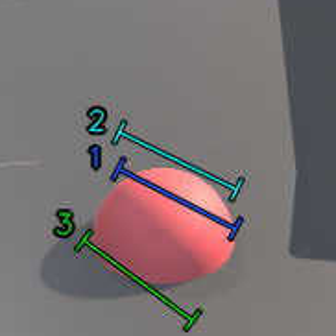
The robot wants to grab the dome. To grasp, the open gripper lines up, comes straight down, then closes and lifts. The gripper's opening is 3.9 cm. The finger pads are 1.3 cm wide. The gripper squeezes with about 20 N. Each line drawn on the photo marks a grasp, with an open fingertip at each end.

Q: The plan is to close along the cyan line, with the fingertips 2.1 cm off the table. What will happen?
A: The fingers miss it, and close on air.
